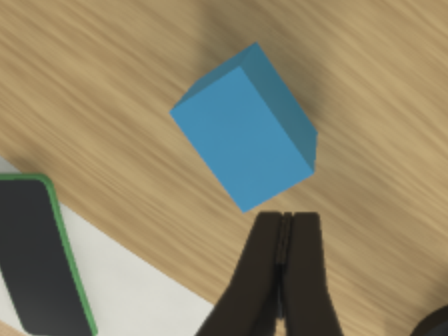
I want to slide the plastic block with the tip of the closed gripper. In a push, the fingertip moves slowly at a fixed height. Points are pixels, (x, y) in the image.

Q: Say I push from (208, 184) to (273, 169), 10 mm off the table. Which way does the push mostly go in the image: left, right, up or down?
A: right

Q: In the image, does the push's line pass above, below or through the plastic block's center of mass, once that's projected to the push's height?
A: Below it

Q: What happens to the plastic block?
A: It slides, and turns counterclockwise by about 30° (seen from above).
